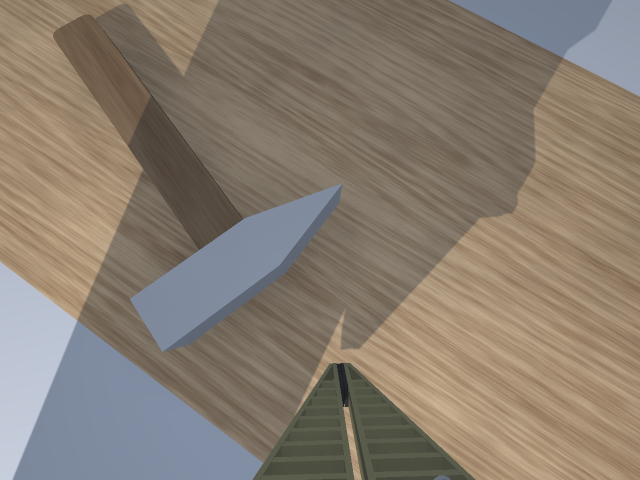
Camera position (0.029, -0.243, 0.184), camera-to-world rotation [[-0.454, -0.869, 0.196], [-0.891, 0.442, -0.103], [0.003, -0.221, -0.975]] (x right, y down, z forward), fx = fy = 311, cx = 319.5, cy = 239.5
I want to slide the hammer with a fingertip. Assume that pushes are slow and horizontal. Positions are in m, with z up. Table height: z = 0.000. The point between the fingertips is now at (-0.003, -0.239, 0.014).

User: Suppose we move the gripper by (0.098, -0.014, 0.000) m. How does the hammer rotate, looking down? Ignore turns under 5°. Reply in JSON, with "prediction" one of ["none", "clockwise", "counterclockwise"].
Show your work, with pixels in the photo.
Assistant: The push goes from (340, 372) to (281, 198).
In the photo, it goes mostly up.
The center of mass is at (229, 255).
The push's line passes right of the center of mass.
Pushing up, right of the center of mass, turns it counterclockwise.
Answer: {"prediction": "counterclockwise"}
